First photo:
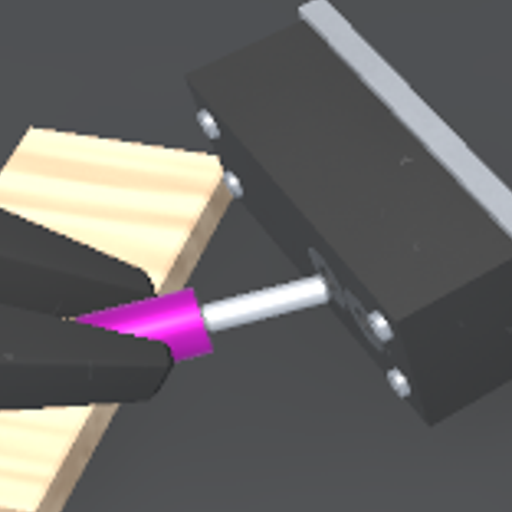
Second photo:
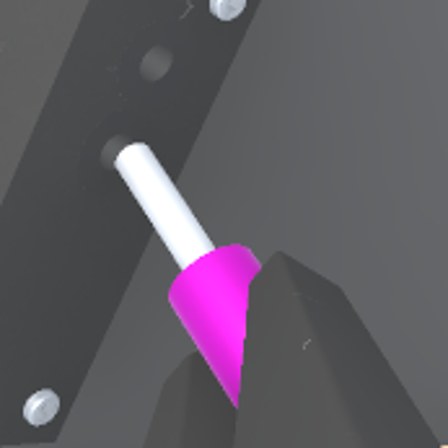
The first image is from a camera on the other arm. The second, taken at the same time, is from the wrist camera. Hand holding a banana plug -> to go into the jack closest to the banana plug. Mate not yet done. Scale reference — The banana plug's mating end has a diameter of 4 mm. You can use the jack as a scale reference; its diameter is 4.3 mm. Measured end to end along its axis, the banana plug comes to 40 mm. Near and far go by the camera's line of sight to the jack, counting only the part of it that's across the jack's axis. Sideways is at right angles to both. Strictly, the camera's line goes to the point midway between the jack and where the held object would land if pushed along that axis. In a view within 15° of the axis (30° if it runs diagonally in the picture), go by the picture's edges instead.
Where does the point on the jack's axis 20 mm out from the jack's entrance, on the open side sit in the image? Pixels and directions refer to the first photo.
(204, 343)

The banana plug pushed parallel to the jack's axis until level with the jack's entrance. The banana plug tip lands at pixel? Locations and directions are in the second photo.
(125, 150)

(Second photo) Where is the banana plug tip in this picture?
(130, 153)

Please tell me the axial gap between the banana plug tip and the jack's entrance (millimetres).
1

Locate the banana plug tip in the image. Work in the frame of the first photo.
(327, 287)

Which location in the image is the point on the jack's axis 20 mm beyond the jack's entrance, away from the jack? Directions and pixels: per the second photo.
(241, 248)

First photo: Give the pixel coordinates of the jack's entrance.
(328, 278)

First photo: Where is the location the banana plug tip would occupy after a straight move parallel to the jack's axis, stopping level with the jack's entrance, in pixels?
(331, 285)

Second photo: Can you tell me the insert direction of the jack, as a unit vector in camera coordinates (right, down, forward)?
[-0.66, -0.51, 0.55]

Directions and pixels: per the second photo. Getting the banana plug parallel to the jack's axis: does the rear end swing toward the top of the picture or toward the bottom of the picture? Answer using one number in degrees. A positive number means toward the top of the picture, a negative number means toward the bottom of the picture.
15.8

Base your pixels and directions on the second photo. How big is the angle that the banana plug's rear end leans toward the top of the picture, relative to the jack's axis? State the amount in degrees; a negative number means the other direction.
-15.8

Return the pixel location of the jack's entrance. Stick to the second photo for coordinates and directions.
(116, 151)

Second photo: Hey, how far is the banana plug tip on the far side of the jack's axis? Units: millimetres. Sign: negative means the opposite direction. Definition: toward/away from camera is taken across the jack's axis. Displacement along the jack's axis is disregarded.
1

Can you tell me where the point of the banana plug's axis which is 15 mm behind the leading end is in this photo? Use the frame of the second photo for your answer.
(197, 256)

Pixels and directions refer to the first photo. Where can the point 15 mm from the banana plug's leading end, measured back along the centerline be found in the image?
(224, 314)

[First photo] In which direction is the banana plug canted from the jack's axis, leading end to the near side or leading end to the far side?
Near side

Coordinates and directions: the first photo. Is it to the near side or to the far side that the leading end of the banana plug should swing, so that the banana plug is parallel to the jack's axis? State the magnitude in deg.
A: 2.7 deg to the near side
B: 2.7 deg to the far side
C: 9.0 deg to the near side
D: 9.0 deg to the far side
D
